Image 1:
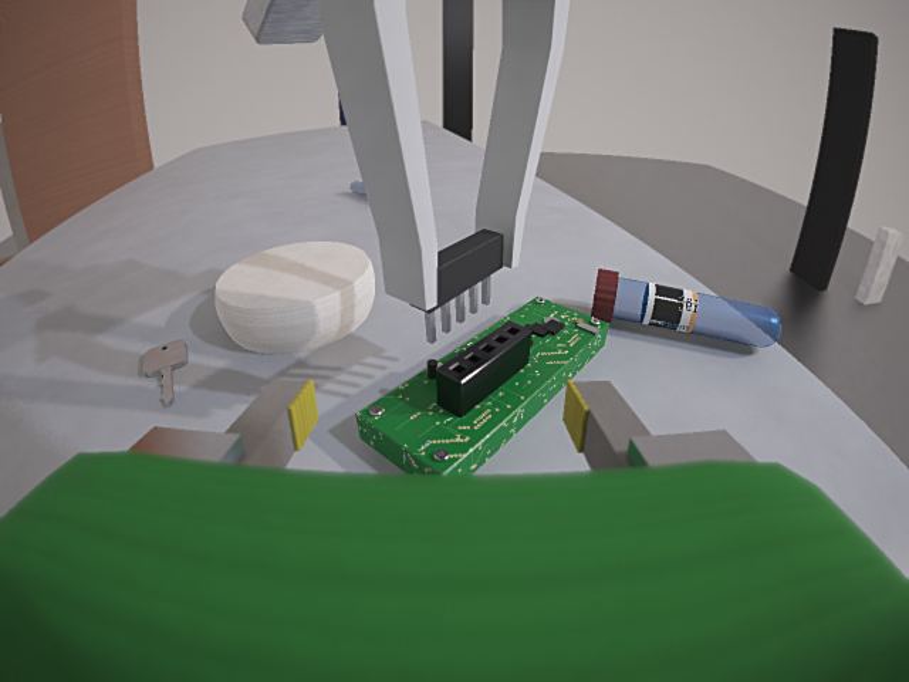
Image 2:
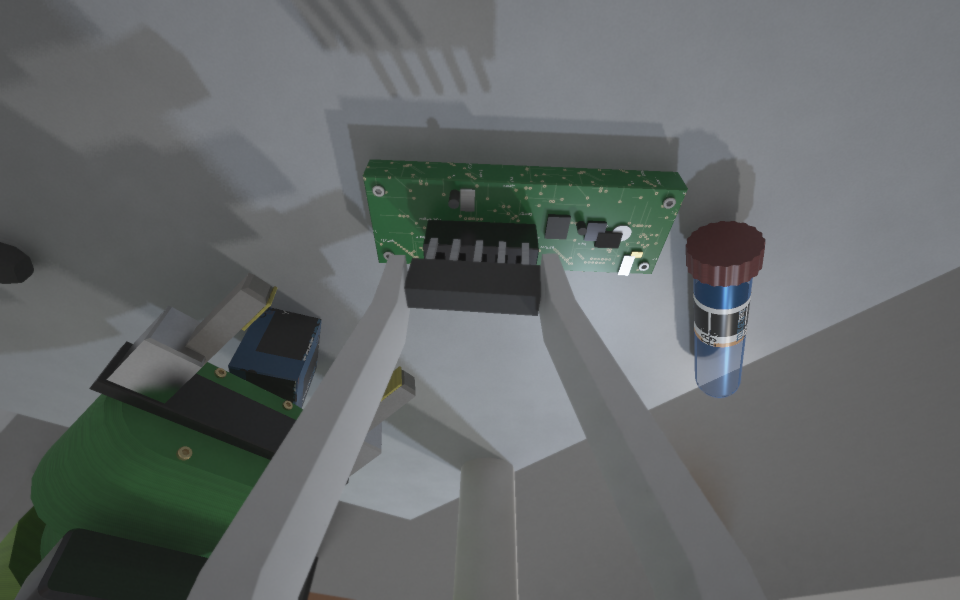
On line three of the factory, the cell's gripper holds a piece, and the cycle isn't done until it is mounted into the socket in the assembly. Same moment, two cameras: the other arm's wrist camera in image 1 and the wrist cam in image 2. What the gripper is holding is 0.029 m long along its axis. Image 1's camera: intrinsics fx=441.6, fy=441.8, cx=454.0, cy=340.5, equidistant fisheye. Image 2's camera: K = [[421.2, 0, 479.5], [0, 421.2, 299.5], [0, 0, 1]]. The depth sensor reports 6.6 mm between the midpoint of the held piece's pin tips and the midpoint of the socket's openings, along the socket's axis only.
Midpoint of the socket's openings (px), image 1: (487, 347)
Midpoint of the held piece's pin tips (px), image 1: (460, 321)
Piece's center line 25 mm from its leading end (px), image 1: (458, 260)
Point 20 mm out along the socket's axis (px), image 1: (489, 299)
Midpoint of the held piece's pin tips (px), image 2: (479, 243)
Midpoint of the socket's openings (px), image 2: (480, 258)
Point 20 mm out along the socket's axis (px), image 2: (478, 295)
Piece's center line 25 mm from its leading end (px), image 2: (472, 292)
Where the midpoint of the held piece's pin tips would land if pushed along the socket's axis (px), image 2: (480, 231)
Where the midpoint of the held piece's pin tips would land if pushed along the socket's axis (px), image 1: (460, 336)
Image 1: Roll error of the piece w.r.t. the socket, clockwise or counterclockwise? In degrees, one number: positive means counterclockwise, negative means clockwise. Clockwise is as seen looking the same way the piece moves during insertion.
1
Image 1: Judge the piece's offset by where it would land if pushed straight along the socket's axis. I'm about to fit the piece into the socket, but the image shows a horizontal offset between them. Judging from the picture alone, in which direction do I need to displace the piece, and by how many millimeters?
Right, 10.2 mm.
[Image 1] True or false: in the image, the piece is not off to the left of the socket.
False
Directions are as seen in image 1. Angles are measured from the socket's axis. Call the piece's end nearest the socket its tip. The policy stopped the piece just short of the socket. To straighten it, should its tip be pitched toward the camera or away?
Its tip should be pitched toward the camera.
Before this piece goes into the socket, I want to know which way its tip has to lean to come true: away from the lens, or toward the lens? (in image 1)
Toward the lens
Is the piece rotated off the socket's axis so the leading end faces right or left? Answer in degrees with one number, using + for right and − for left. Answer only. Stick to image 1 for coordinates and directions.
2
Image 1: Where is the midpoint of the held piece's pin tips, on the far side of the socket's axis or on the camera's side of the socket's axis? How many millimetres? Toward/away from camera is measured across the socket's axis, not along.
Far side, 7.4 mm
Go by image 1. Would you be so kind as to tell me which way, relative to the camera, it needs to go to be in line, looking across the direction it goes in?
Toward the camera
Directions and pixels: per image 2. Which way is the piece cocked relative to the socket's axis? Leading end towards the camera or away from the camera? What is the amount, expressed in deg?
0°
